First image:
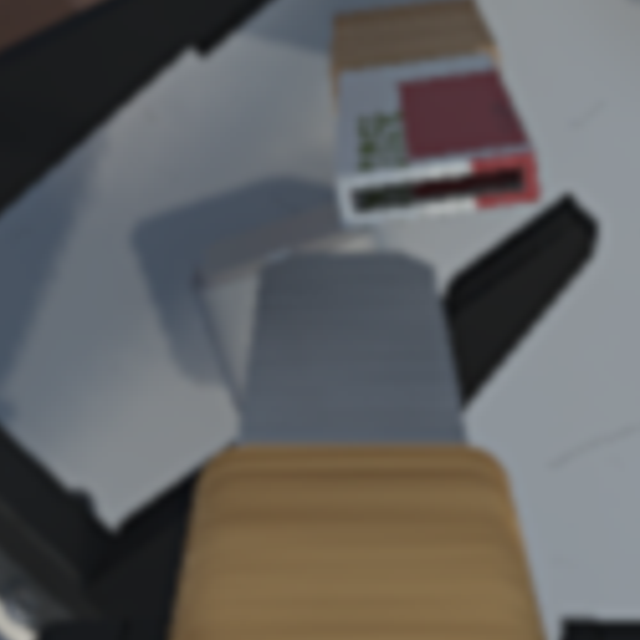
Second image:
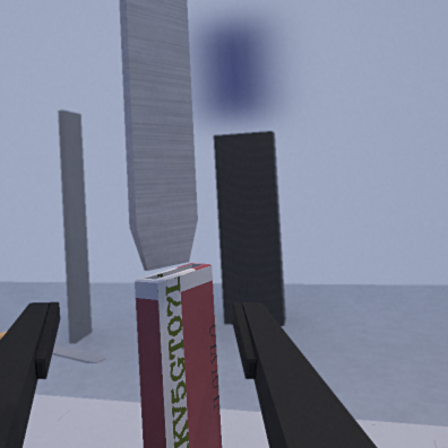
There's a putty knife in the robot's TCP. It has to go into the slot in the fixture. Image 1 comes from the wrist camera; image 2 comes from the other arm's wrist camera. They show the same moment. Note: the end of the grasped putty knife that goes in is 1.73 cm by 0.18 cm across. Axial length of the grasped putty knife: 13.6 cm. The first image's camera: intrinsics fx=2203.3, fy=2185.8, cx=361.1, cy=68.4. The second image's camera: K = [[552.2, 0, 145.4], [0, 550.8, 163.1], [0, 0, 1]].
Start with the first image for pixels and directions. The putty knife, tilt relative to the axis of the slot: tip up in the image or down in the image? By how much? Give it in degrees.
0°
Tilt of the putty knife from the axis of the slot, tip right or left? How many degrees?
0°
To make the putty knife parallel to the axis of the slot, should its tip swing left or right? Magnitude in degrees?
0°
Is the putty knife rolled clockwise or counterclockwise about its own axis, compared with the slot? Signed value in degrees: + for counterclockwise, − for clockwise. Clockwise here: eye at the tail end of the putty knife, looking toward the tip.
-8
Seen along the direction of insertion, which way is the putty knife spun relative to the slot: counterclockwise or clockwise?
It's spun clockwise.
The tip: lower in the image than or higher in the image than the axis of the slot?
lower
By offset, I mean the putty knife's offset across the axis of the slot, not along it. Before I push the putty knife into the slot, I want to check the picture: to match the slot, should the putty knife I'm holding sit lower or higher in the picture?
higher
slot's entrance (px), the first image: (438, 189)
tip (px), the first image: (346, 256)
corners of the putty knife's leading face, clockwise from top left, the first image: (290, 252), (403, 251), (403, 260), (290, 260)
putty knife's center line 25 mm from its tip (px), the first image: (348, 319)
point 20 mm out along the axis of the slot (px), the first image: (446, 232)
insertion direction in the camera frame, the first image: [-0.01, -0.15, 0.99]
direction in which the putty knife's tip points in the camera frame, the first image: [-0.01, -0.15, 0.99]
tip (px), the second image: (167, 266)
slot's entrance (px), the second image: (175, 271)
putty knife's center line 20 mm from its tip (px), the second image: (162, 159)
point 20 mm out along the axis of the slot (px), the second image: (170, 174)
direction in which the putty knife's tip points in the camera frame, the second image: [0.05, 1.00, -0.03]
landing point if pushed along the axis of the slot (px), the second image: (168, 281)
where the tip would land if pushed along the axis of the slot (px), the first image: (346, 249)
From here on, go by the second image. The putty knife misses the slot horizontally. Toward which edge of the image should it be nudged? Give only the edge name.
right
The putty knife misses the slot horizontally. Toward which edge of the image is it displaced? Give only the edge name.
left
